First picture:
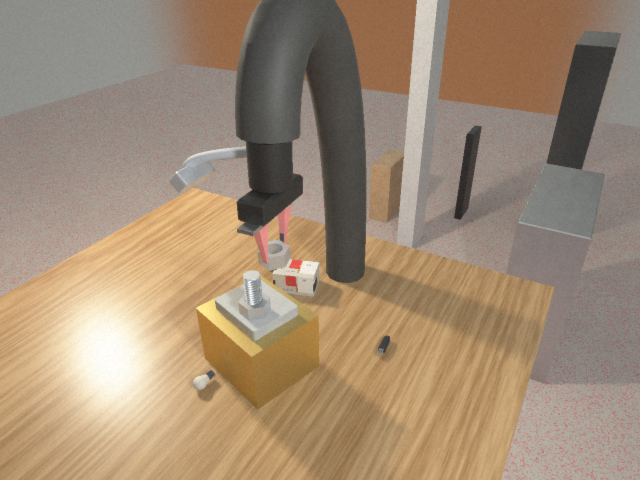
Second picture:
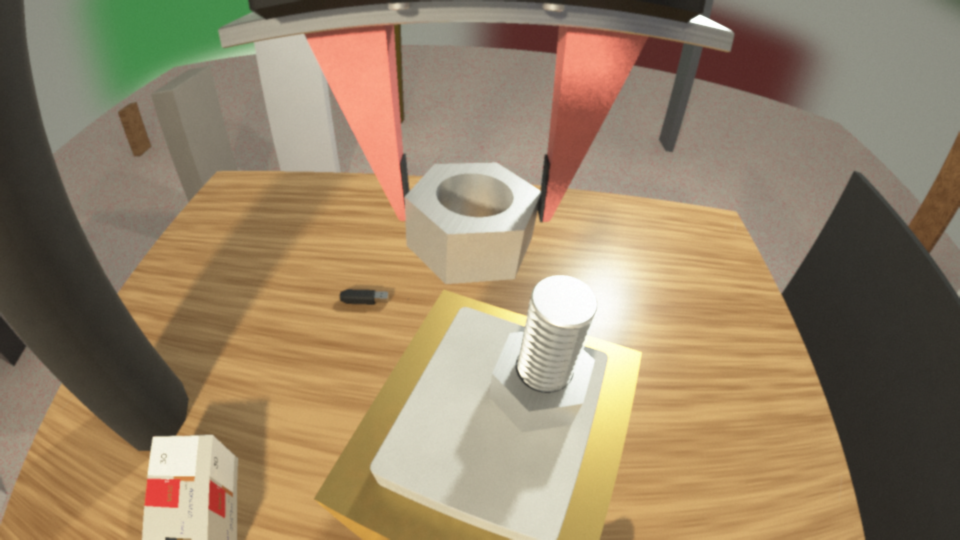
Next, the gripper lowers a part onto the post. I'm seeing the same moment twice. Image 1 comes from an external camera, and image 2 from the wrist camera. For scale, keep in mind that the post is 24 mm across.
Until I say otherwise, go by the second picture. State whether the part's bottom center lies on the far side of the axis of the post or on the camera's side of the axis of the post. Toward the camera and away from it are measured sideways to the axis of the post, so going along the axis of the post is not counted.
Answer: Far side

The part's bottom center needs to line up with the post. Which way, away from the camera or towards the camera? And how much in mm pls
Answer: Towards, 12 mm

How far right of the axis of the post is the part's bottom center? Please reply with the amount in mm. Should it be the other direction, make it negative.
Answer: -35

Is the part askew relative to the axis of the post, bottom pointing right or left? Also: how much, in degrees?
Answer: Left, 2°
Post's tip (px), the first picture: (251, 274)
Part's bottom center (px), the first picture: (274, 260)
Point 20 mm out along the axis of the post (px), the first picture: (250, 262)
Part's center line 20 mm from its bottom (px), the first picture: (273, 248)
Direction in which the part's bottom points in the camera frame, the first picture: [0.03, 0.83, 0.56]
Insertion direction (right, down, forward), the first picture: [0.01, 0.85, 0.53]
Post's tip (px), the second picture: (565, 298)
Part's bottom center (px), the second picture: (470, 242)
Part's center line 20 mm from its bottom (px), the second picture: (475, 194)
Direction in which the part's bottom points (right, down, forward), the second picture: [-0.08, 0.71, 0.70]
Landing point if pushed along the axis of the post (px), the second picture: (470, 259)
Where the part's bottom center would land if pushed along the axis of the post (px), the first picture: (275, 265)

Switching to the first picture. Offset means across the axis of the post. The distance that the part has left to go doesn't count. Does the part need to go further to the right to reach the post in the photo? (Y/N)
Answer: N

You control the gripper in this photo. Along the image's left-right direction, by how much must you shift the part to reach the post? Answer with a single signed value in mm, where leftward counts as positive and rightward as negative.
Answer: +33 mm

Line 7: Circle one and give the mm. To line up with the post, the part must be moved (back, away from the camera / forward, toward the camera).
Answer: Forward, toward the camera, 17 mm

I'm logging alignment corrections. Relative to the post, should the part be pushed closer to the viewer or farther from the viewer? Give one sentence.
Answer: It should be pushed closer to the viewer.
